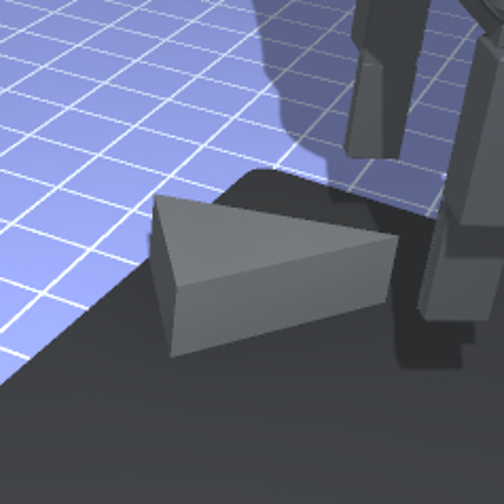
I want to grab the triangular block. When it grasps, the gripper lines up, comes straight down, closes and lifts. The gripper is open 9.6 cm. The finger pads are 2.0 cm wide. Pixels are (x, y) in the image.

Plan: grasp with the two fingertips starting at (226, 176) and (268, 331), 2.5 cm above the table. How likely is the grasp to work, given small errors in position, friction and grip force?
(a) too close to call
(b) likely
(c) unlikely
a
